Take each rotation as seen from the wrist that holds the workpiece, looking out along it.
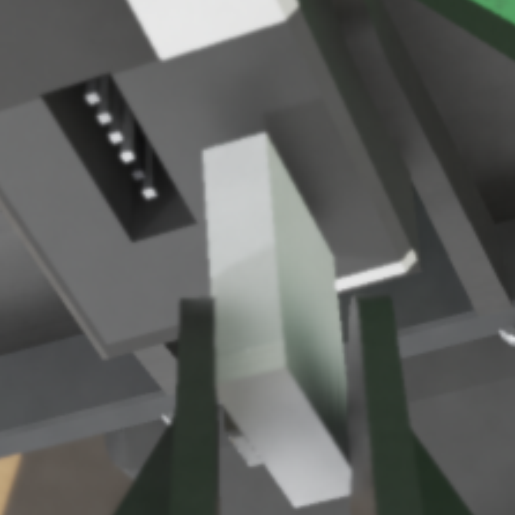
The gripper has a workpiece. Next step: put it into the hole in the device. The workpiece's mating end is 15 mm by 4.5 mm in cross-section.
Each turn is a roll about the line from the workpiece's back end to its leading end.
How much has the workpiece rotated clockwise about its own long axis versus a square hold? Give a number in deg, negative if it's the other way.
-20
